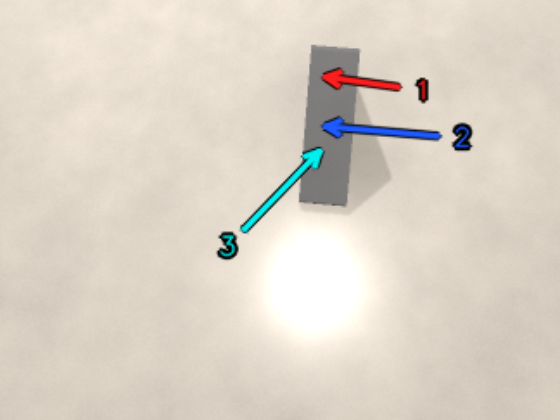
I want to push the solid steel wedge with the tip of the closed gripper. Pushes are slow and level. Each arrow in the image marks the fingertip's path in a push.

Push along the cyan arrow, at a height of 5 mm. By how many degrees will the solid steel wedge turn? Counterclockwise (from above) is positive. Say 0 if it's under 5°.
29
